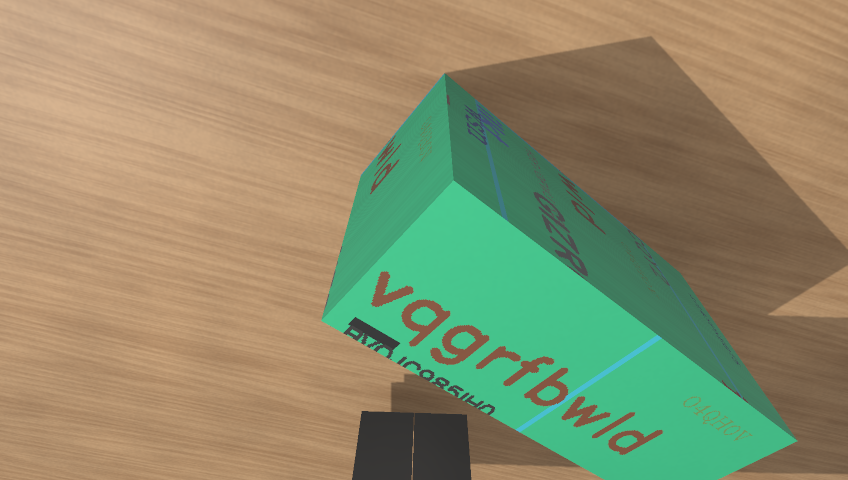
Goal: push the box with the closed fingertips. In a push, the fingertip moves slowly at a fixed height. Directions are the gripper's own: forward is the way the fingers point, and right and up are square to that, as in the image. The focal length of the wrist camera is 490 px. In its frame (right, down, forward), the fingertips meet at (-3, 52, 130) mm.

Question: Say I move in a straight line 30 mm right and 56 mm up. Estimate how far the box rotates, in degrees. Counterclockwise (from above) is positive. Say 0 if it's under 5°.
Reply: 37

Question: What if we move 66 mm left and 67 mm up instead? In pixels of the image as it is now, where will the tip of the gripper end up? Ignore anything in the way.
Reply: (70, 209)

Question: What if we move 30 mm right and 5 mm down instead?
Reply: (524, 451)
